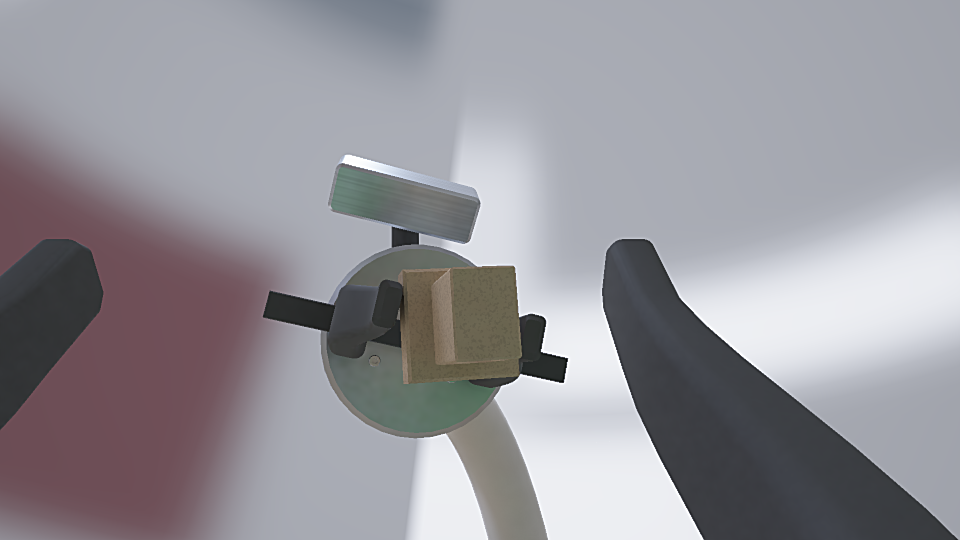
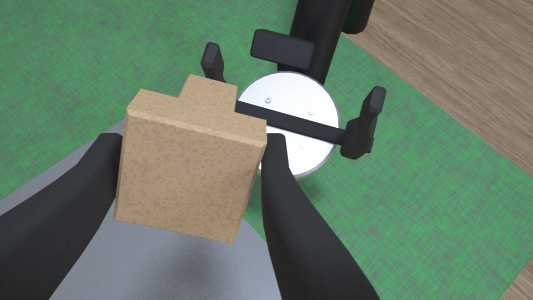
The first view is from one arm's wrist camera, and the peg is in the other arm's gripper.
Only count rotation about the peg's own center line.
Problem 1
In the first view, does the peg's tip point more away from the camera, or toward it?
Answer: toward
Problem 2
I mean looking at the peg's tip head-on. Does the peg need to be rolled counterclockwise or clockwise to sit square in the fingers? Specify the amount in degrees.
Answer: 16° clockwise
